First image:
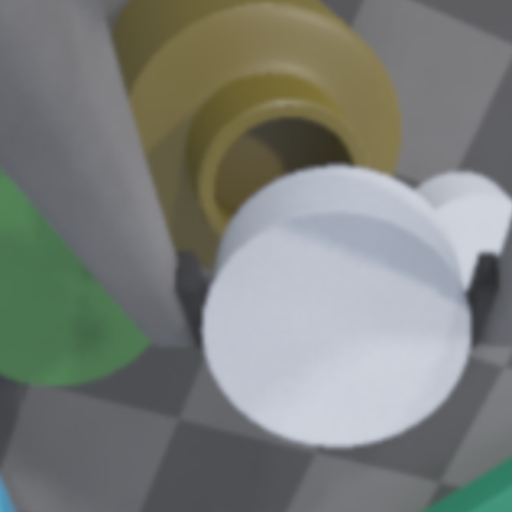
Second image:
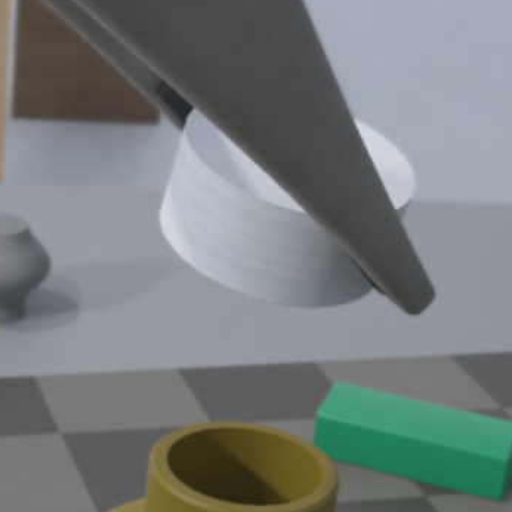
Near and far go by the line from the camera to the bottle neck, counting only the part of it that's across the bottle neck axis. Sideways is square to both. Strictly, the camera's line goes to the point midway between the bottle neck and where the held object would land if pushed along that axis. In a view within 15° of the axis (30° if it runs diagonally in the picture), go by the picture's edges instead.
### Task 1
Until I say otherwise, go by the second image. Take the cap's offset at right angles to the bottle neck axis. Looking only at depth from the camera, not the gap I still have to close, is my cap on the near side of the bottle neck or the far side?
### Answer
It's on the near side.
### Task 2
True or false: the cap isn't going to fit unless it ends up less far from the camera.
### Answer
False
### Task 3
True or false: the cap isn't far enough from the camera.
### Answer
True
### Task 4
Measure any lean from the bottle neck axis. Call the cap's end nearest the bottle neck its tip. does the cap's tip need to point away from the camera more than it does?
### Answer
no
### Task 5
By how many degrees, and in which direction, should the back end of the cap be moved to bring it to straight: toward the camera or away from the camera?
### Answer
9.4°, away from the camera
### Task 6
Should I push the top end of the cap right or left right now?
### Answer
Left
